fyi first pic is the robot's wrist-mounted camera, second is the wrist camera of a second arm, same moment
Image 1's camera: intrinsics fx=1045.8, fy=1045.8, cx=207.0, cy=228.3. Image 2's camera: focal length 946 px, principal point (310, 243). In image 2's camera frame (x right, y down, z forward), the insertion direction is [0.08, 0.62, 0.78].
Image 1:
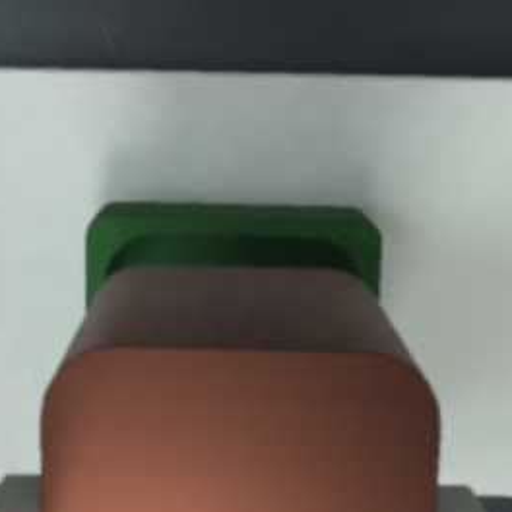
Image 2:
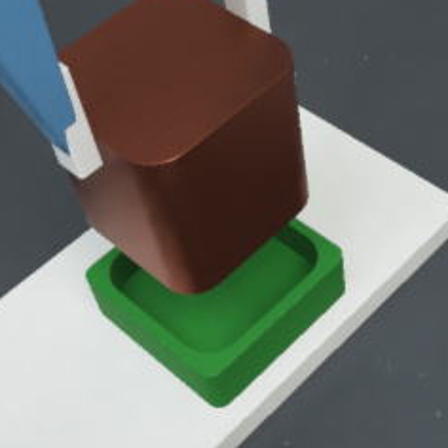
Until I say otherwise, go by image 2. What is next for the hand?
It's lined up and straight, so push it straight in.
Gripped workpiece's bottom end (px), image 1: (233, 407)
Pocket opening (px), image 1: (230, 361)
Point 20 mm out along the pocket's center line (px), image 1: (232, 391)
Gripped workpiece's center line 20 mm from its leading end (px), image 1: (234, 448)
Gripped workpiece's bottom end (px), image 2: (197, 203)
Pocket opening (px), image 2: (213, 263)
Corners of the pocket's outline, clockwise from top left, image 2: (95, 272), (215, 175), (331, 253), (210, 365)
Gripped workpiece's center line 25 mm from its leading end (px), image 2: (182, 143)
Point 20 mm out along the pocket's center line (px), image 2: (202, 222)
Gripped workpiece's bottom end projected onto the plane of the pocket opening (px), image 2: (213, 263)
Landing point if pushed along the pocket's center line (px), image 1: (231, 361)
